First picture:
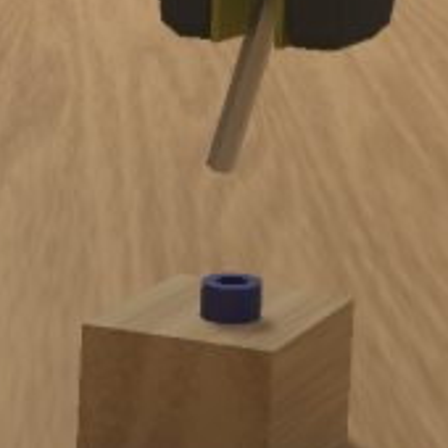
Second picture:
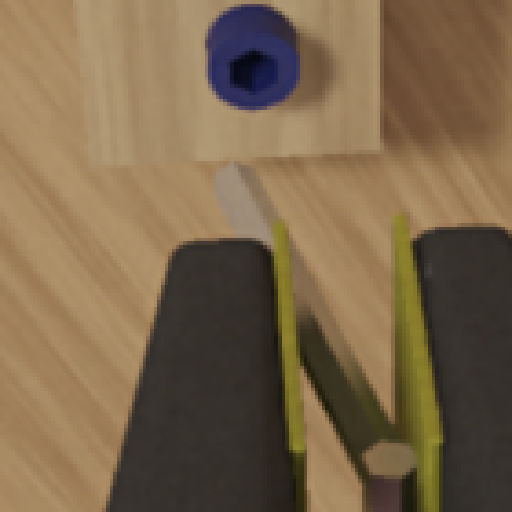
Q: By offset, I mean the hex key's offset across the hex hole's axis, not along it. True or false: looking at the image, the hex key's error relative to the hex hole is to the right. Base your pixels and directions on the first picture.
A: False
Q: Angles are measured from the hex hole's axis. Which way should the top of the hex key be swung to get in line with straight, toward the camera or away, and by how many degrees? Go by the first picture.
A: Away from the camera, 6°
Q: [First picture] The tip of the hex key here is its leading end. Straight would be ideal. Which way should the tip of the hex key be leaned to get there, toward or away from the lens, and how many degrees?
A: Toward the lens, 6°
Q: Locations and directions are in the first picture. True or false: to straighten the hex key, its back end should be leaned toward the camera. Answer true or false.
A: false
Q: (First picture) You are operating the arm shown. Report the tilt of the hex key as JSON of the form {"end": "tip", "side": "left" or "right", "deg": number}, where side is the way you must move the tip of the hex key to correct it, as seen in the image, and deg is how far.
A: {"end": "tip", "side": "right", "deg": 14}
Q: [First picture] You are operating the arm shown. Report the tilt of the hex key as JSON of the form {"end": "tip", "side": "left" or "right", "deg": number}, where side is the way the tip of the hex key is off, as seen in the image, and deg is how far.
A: {"end": "tip", "side": "left", "deg": 14}
